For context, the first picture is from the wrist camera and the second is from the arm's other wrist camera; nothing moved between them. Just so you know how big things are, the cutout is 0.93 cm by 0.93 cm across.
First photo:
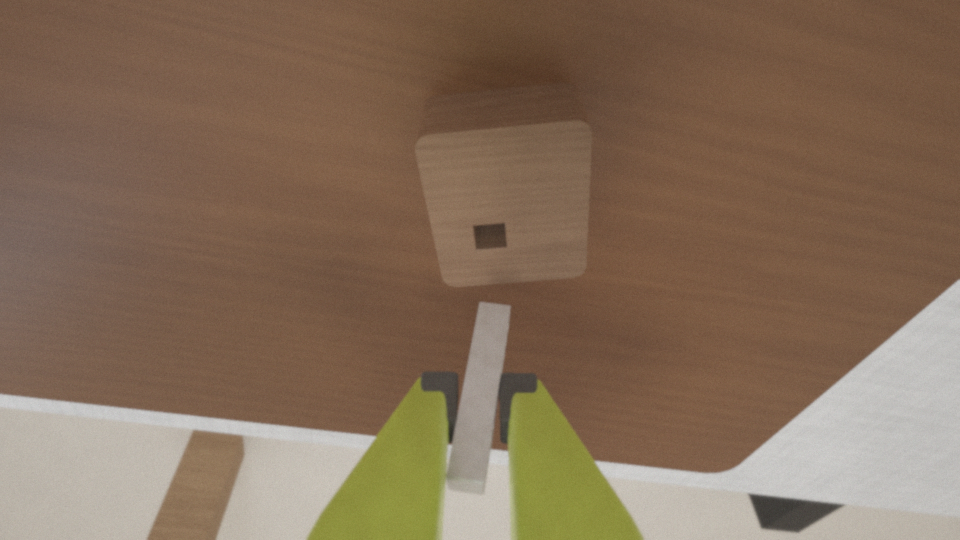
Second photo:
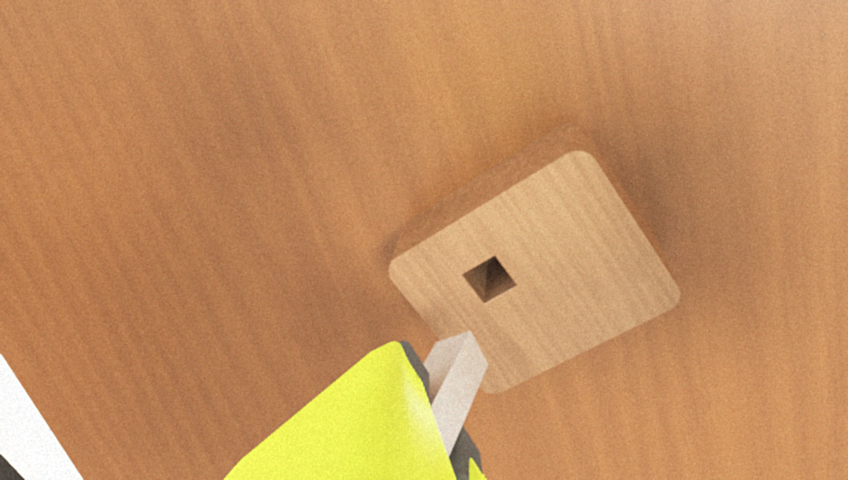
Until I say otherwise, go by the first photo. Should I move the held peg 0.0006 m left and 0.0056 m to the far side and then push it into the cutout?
No. That move goes the wrong way. Swing the held peg's tail end 9° right and 7° to the near side, pivoting on its tip. Twist it 7° counterclockwise, as seen from its tail end. Move the held peg 0.0006 m left and 0.0056 m to the near side. Then push it straight in.
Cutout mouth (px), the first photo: (490, 237)
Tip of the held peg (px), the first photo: (494, 311)
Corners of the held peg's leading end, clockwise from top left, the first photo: (481, 301), (508, 305), (507, 320), (481, 317)
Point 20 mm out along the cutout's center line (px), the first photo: (491, 285)
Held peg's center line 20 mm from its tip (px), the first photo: (483, 377)
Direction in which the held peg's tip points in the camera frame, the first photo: [0.15, -0.76, 0.63]
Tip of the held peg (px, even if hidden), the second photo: (462, 352)
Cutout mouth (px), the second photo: (489, 280)
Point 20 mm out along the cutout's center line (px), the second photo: (485, 327)
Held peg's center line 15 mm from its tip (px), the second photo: (442, 392)
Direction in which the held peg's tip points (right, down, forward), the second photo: [0.30, -0.35, 0.89]
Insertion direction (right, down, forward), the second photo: [0.12, -0.43, 0.89]
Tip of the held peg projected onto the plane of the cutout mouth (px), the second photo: (470, 292)
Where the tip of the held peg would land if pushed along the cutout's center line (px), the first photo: (492, 251)
